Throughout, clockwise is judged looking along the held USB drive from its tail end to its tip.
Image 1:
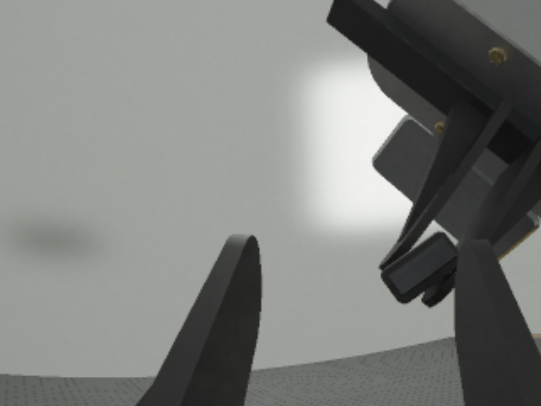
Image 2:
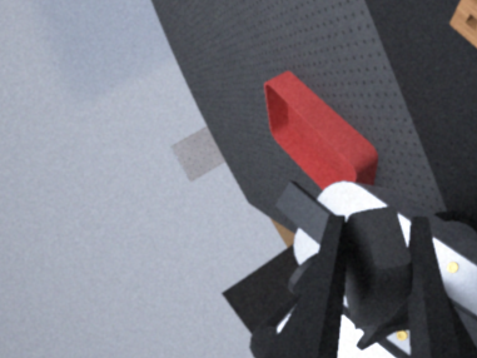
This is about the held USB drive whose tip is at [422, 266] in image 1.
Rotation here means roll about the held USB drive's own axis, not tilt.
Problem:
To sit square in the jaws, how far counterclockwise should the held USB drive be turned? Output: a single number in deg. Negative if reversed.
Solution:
-15
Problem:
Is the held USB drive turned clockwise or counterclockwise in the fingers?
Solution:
Counterclockwise
